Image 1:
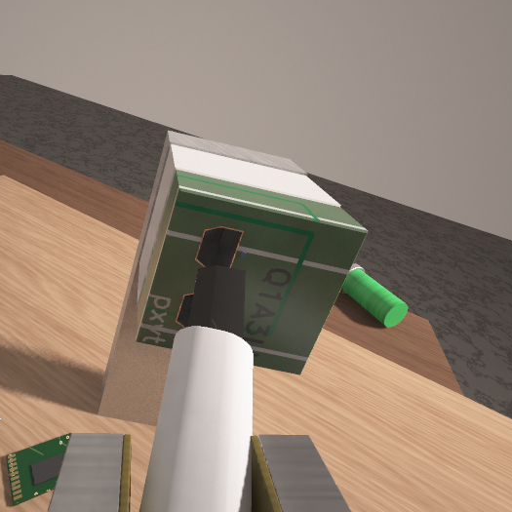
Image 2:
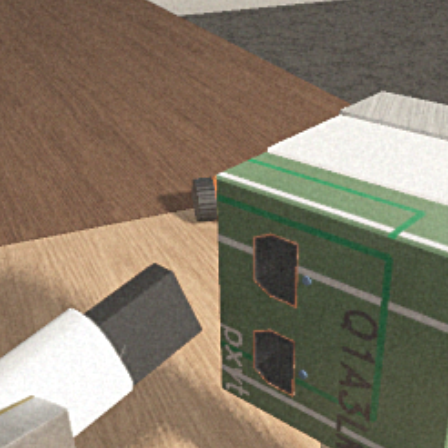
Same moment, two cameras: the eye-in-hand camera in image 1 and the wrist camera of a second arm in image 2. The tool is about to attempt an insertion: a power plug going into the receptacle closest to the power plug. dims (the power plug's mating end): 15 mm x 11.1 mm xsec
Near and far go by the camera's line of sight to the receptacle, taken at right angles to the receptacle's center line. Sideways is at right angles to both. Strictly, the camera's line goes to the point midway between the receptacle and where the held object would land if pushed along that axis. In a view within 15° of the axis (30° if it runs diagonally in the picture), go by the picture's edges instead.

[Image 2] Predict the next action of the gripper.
Swing the power plug's tail end 6 deg toward the top of the picture and 19 deg toward the viewer, pivoting on its tip. Turn it 12 deg clockwise, as seen from its tail end. Shift the power plug 6.5 mm toward the bottom of the picture and 1.3 mm toward the viewer. Then guide it straight in.
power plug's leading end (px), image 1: (219, 286)
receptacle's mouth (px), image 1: (217, 248)
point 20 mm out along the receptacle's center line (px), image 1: (230, 288)
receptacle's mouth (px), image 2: (275, 267)
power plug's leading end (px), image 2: (173, 293)
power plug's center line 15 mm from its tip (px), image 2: (113, 339)
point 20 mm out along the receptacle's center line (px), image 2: (214, 306)
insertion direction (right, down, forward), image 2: [0.64, -0.37, 0.68]
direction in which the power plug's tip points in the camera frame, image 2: [0.73, -0.56, 0.40]
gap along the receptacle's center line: 25.8 mm
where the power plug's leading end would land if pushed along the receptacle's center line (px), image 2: (256, 244)
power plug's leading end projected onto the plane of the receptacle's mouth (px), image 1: (205, 234)
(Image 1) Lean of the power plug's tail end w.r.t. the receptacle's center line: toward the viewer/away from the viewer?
away
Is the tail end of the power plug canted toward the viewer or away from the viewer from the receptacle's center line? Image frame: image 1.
away
